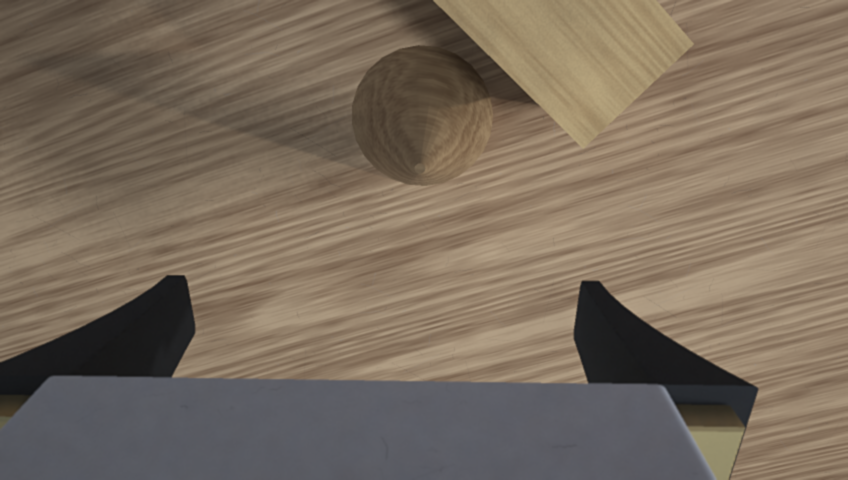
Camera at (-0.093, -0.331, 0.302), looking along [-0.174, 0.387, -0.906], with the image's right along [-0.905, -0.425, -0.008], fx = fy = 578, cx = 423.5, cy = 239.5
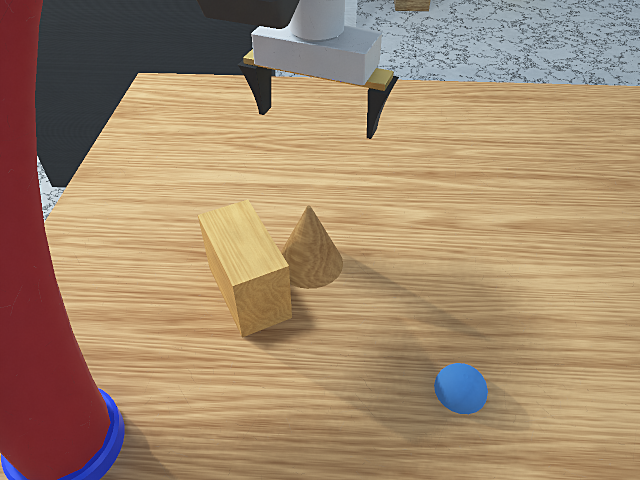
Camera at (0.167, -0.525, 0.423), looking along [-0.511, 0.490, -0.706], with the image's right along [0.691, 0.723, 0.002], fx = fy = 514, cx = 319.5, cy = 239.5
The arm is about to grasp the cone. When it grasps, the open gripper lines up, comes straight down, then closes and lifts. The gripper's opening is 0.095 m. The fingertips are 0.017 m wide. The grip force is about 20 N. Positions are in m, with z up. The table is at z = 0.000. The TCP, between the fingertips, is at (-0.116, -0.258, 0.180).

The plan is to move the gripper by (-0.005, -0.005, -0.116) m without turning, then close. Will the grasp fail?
No

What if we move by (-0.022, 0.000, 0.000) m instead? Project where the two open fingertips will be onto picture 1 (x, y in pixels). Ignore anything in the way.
(277, 336) and (652, 341)
